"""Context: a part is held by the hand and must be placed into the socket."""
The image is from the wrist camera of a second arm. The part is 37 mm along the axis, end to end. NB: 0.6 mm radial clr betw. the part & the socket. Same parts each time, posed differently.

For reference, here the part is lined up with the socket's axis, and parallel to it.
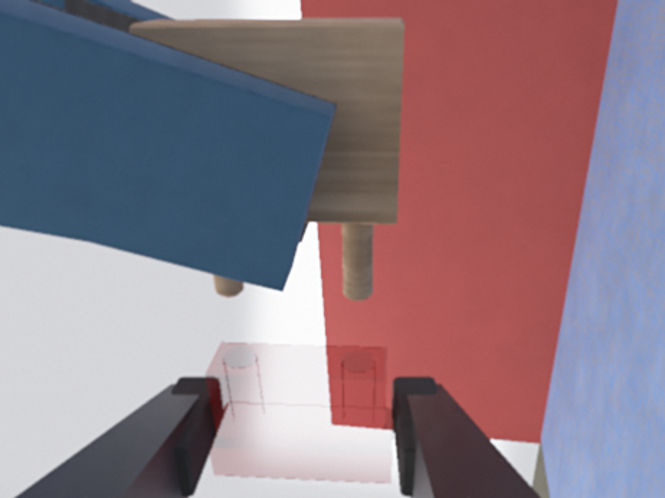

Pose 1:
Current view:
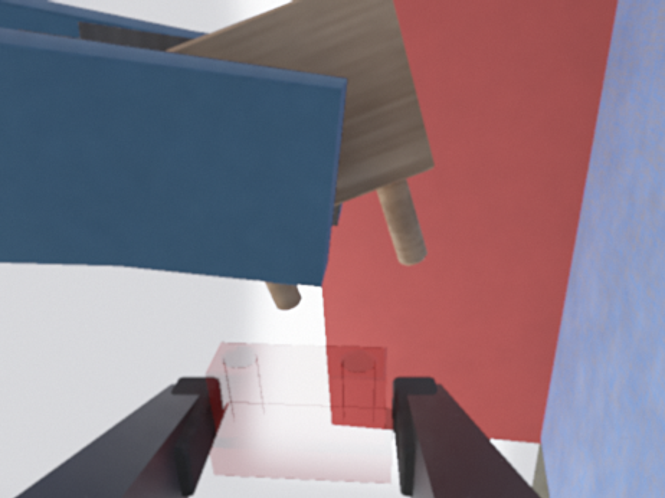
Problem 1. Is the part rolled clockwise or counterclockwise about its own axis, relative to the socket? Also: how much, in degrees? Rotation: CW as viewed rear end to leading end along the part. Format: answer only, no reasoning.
13 degrees counterclockwise
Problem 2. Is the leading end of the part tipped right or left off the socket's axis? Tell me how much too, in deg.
18 degrees right
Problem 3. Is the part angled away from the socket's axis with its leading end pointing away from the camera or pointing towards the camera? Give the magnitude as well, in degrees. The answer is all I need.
3 degrees towards
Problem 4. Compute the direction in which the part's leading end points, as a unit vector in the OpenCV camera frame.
[0.32, 0.80, 0.50]

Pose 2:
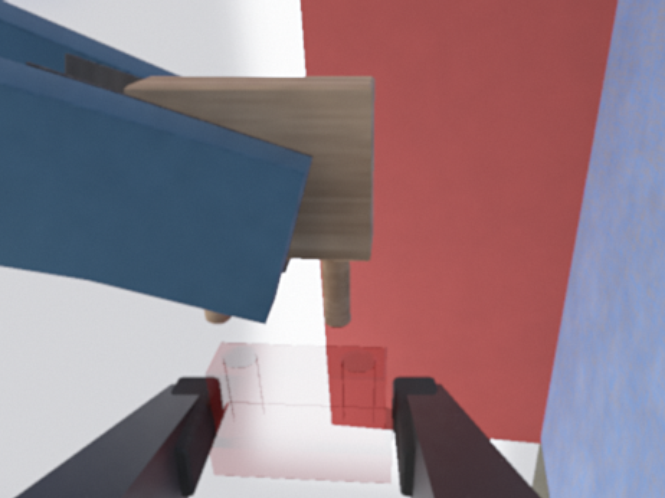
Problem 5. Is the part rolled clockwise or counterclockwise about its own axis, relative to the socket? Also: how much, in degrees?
0 degrees
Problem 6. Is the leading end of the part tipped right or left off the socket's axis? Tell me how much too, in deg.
0 degrees
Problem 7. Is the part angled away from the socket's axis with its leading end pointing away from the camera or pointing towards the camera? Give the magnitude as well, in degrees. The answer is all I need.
0 degrees
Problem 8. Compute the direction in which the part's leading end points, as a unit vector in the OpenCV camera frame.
[0.01, 0.83, 0.55]

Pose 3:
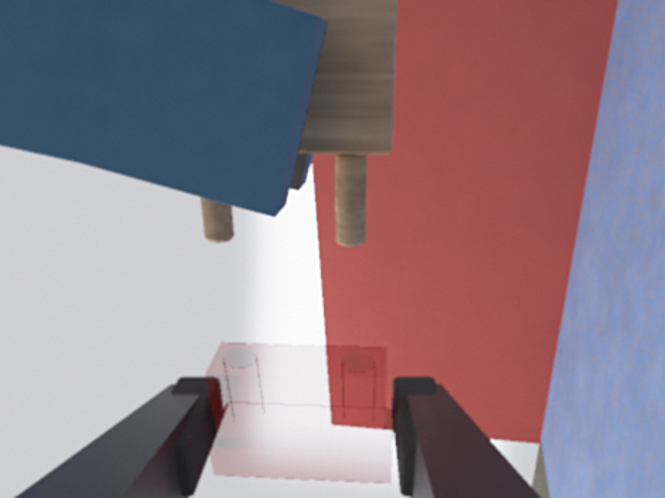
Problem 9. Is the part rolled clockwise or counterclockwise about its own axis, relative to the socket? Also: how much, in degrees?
1 degree clockwise
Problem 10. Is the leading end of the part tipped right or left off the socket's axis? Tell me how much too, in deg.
2 degrees left
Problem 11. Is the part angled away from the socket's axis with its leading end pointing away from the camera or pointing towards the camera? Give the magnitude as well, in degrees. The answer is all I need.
8 degrees towards
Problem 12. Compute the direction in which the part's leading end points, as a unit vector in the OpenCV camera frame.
[-0.01, 0.90, 0.43]

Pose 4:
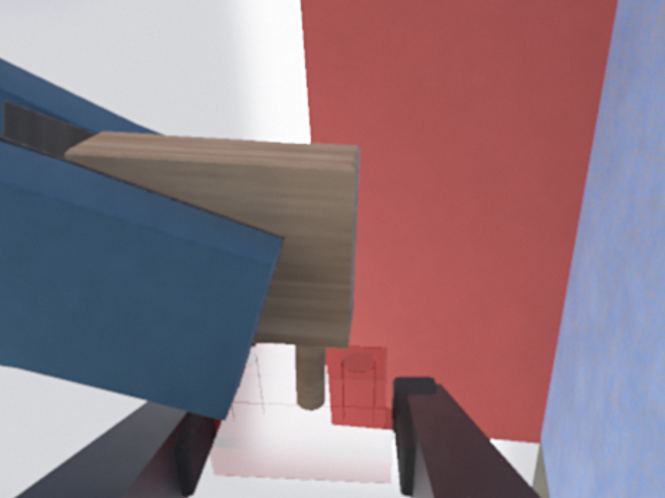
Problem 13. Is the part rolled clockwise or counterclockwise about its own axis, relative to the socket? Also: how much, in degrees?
0 degrees
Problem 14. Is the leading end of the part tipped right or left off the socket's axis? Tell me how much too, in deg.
2 degrees left
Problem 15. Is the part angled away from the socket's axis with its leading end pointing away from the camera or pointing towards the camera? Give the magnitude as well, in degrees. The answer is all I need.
1 degree away
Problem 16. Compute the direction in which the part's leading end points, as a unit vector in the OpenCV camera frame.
[-0.04, 0.83, 0.56]

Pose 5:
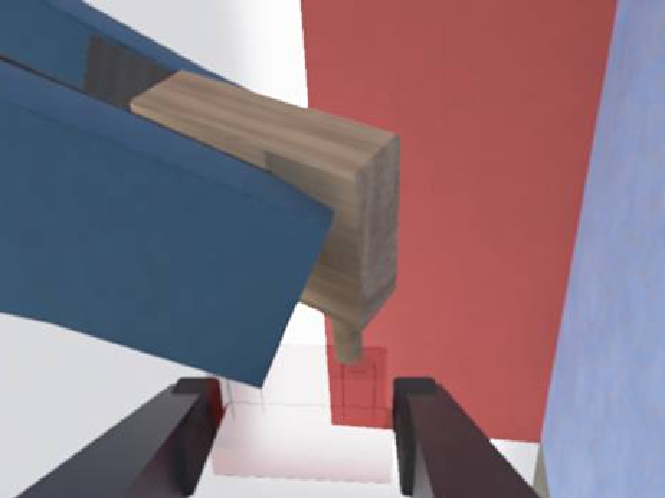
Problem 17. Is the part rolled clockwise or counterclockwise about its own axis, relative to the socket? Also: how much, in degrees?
29 degrees clockwise
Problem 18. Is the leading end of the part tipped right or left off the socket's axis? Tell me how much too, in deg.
4 degrees right
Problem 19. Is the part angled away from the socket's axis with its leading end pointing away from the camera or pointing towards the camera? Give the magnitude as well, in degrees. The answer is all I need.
17 degrees away
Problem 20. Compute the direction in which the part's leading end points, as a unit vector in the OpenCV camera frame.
[0.04, 0.62, 0.78]

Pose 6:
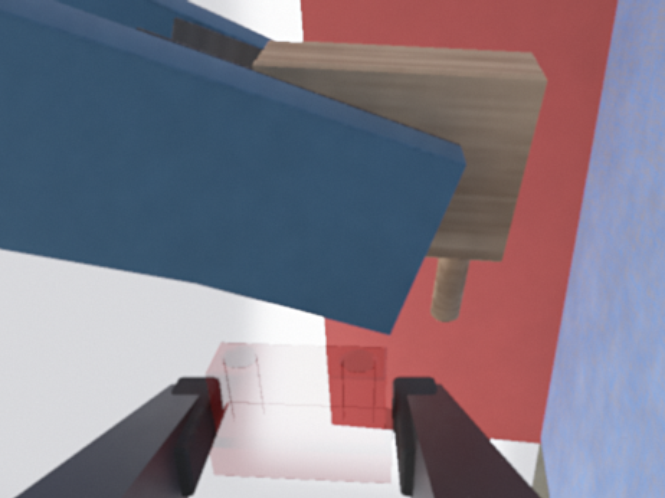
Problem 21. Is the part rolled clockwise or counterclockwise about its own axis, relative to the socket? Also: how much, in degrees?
0 degrees
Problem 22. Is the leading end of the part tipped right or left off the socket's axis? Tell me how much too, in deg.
2 degrees left
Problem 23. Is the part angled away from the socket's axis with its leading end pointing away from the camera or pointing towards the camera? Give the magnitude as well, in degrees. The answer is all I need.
9 degrees away
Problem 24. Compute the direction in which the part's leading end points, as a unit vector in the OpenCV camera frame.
[-0.03, 0.73, 0.68]

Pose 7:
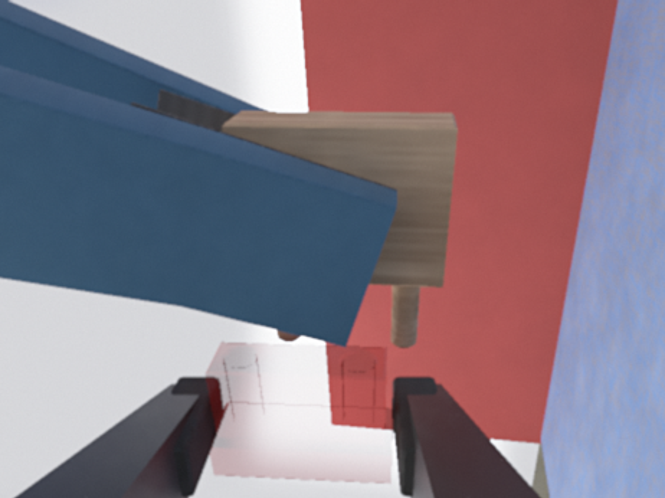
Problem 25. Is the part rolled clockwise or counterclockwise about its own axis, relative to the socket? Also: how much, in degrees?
2 degrees clockwise
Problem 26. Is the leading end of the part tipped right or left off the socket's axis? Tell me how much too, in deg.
0 degrees
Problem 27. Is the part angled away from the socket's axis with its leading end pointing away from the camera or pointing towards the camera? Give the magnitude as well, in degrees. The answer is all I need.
0 degrees
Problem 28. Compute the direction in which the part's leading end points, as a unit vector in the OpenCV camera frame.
[0.01, 0.83, 0.55]
